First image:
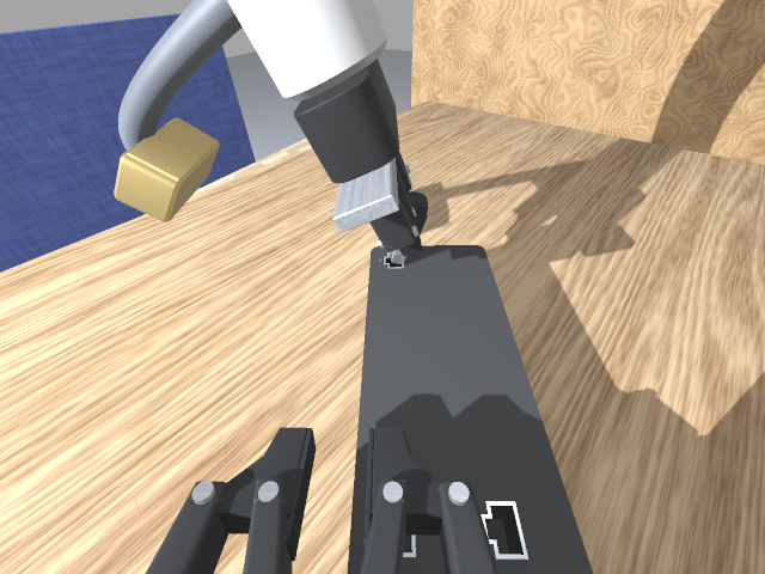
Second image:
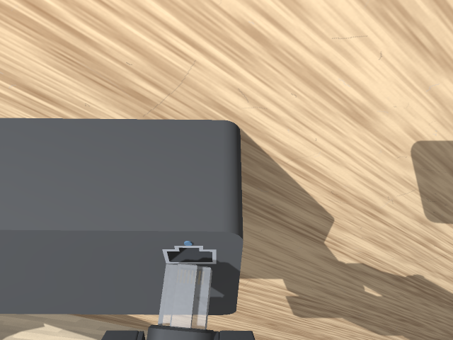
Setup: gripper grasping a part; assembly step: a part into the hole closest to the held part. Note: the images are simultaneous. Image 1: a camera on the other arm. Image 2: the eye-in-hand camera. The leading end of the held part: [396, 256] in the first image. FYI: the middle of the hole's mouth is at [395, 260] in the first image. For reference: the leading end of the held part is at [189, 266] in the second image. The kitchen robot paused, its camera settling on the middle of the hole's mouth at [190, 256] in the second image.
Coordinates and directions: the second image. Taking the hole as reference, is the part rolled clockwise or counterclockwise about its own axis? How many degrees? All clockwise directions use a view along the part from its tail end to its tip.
counterclockwise, 1.1°

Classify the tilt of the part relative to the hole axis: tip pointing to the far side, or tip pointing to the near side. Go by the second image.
near side

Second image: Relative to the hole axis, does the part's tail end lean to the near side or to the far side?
far side

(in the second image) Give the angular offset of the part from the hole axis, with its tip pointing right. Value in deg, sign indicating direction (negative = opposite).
+3.2

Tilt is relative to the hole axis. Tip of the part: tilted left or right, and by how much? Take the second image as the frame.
Right by 3.2°
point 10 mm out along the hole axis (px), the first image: [395, 245]
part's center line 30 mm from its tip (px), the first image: [413, 213]
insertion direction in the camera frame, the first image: [0.03, 0.73, 0.68]
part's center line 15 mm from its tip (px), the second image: [182, 327]
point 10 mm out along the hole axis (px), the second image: [187, 293]
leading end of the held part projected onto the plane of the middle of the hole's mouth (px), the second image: [190, 257]
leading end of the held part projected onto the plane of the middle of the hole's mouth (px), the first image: [396, 260]

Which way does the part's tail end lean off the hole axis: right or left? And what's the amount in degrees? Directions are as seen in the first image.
right, 15.5°

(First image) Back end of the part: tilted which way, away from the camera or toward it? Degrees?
Toward the camera, 4.6°

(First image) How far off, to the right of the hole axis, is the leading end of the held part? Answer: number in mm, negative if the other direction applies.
+0.7
